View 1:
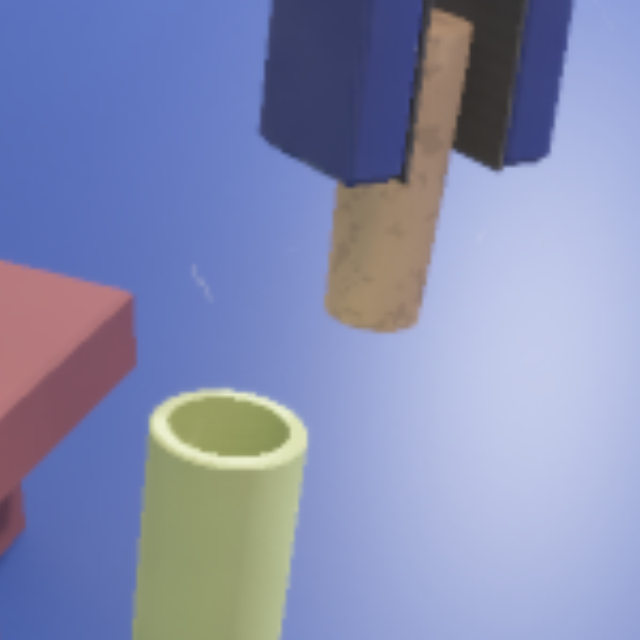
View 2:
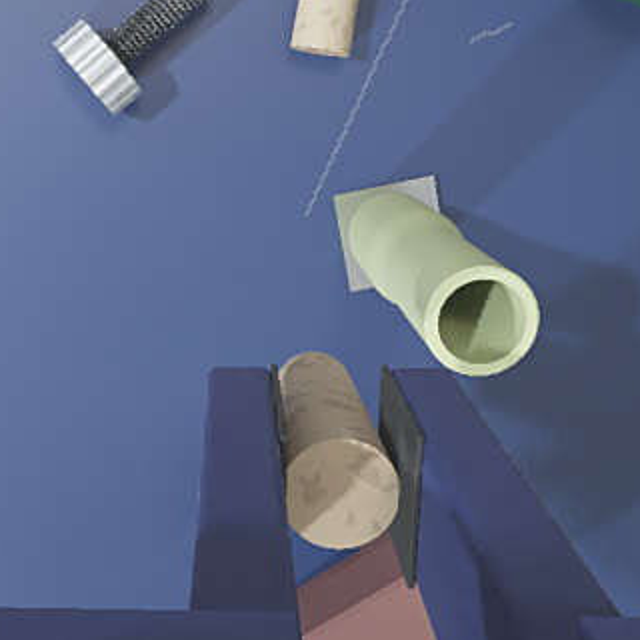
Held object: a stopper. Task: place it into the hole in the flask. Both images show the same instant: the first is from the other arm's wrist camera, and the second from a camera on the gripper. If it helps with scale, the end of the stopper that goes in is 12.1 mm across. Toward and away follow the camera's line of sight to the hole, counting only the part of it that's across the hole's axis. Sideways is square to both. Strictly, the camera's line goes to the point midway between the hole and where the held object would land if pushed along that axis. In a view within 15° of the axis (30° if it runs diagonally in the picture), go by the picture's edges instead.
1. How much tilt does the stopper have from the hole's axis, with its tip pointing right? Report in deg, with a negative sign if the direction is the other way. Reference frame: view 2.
0
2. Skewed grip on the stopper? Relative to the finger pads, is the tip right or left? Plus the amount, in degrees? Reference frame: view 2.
0°
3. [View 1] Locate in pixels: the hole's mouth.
(228, 426)
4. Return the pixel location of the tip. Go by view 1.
(371, 311)
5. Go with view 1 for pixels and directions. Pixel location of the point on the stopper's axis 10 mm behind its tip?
(383, 231)
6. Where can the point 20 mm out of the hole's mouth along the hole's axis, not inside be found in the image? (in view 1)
(248, 249)
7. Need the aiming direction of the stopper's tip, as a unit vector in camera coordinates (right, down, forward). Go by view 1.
[-0.09, 0.84, 0.53]
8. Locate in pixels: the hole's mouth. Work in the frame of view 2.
(482, 322)
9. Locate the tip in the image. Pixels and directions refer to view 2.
(312, 388)
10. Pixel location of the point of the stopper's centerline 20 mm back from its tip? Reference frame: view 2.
(326, 441)
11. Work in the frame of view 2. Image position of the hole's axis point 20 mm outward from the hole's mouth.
(524, 363)
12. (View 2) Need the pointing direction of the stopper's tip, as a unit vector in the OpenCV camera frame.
[0.04, -0.23, 0.97]
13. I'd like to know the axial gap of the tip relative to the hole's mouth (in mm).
5
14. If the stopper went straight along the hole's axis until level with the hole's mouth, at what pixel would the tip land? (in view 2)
(310, 377)
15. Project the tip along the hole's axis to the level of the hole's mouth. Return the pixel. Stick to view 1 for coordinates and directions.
(365, 351)
